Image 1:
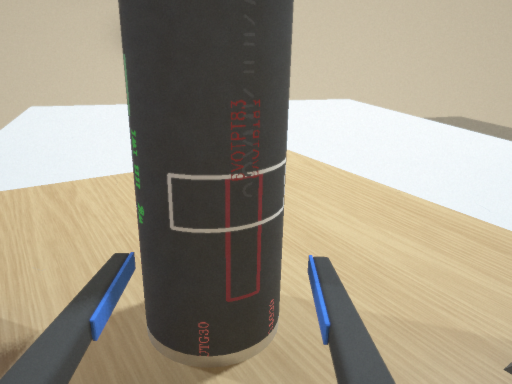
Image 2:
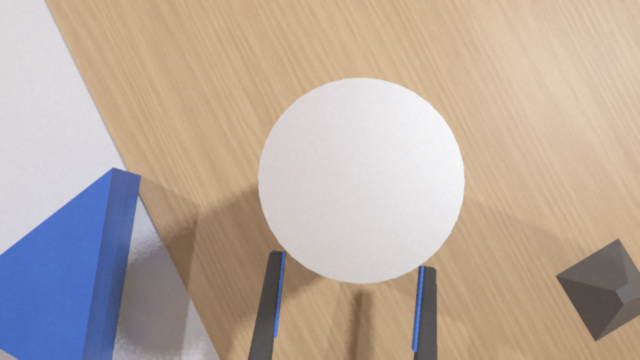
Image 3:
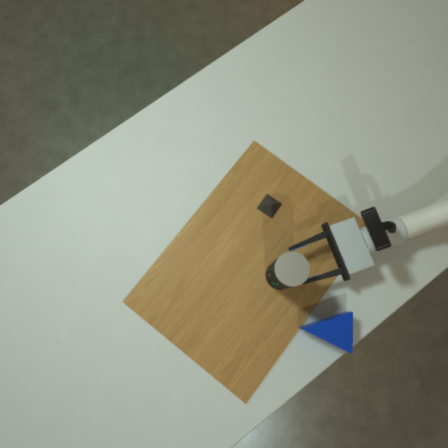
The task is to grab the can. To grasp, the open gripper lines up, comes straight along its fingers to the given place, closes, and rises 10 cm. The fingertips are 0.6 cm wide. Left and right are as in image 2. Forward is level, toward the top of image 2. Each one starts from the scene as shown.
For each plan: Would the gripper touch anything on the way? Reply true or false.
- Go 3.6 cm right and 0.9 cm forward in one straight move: true
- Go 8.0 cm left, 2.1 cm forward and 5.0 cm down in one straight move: true
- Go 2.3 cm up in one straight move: false
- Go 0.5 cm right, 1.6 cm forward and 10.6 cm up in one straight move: true
